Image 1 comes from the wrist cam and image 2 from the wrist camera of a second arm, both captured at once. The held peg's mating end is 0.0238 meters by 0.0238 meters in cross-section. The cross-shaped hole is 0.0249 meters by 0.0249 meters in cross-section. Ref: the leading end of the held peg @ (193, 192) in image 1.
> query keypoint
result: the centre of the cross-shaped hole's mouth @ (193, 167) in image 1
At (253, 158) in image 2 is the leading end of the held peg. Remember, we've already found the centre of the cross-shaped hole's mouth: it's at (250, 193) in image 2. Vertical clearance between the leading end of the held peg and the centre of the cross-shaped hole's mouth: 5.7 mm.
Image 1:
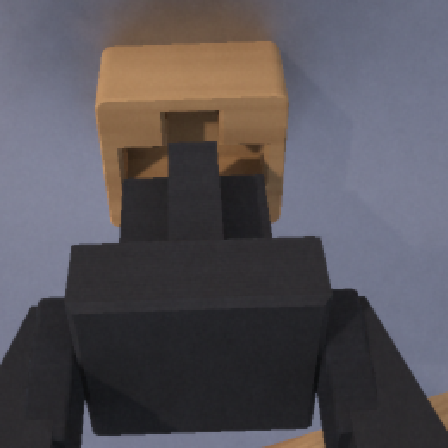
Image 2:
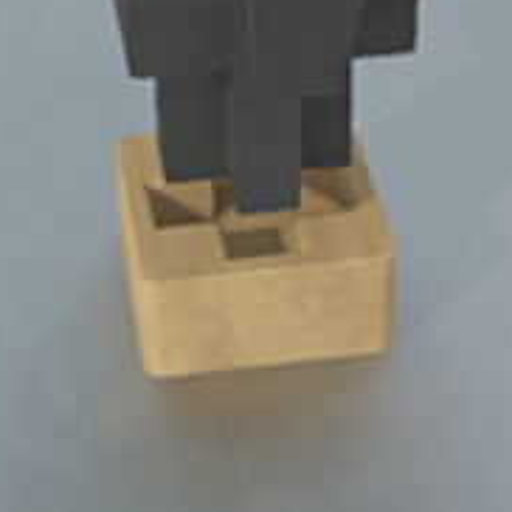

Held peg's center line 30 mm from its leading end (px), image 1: (199, 347)
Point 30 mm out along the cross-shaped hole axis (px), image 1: (198, 311)
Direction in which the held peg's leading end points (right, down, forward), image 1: [-0.02, -0.64, 0.77]
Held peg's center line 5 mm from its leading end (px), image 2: (253, 125)
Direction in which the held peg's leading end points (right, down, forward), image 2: [-0.02, 0.80, 0.59]
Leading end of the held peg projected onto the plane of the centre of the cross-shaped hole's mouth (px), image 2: (254, 194)
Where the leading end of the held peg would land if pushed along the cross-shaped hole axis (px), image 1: (193, 169)

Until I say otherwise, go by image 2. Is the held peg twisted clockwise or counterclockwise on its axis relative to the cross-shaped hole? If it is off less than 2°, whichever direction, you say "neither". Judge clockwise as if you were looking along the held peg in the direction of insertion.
neither

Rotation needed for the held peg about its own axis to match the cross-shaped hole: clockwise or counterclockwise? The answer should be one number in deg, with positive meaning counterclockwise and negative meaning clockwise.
0

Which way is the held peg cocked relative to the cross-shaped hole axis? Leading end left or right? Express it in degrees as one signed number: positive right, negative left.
0

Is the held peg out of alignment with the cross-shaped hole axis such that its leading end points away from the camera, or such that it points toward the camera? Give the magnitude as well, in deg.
0°

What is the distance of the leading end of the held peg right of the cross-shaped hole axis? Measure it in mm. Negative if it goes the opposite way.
0.5

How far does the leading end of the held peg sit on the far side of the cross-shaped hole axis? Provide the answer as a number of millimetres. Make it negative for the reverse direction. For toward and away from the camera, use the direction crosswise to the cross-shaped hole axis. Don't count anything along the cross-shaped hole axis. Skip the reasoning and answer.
-0.1
